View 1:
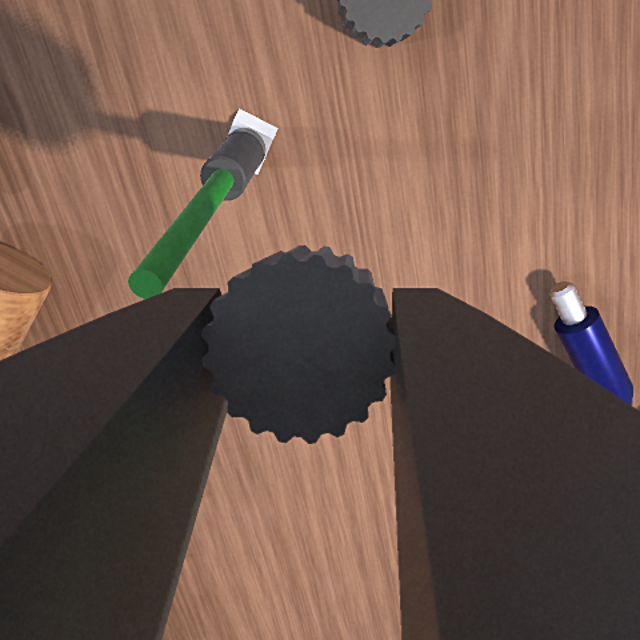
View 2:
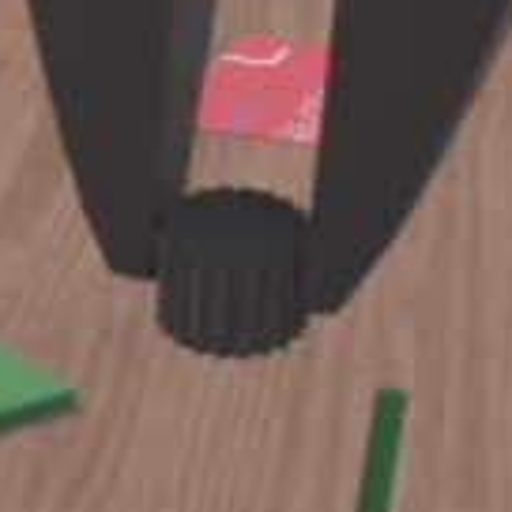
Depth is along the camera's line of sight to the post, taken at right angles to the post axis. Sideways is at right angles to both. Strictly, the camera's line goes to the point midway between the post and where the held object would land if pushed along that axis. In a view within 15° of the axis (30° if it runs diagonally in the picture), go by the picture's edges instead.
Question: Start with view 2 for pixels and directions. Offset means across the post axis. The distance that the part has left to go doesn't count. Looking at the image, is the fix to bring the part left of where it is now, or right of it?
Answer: The fix is to bring it right.
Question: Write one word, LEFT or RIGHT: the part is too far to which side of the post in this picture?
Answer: LEFT
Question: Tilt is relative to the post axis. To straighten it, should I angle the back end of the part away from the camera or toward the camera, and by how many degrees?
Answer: Away from the camera, 21 degrees
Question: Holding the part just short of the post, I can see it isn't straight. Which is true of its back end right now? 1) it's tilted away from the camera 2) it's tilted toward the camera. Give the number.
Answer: 2
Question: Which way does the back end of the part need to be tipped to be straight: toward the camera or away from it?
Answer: The back end needs to be tipped away from the camera.
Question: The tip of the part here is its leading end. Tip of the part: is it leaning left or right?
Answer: Right.
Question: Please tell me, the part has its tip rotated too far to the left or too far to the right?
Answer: Too far to the right.
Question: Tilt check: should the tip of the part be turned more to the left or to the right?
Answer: left
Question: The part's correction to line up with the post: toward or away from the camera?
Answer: Toward
